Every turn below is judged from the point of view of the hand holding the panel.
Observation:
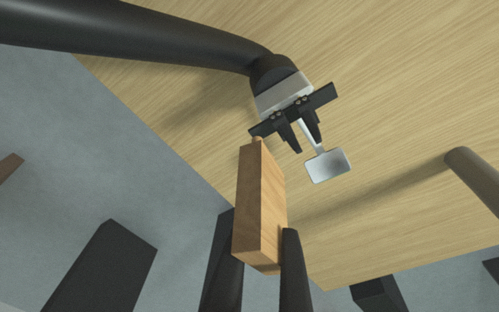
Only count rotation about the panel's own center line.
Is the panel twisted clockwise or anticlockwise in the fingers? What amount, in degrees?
Anticlockwise, 22°
